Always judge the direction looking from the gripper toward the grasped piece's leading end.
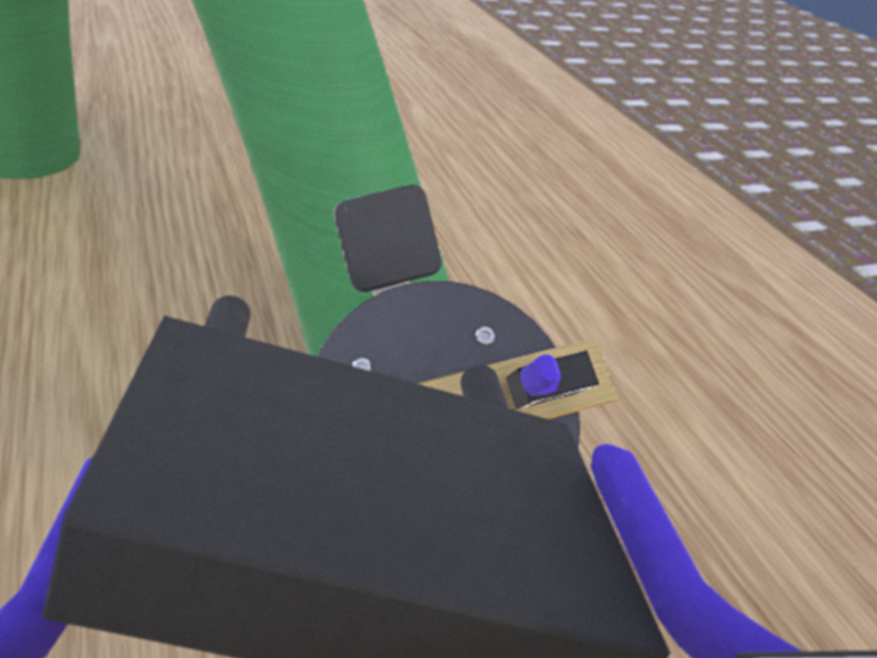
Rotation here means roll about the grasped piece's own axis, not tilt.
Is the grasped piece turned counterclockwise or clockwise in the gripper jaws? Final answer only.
clockwise
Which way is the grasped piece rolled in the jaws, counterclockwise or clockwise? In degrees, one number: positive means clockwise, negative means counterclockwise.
18
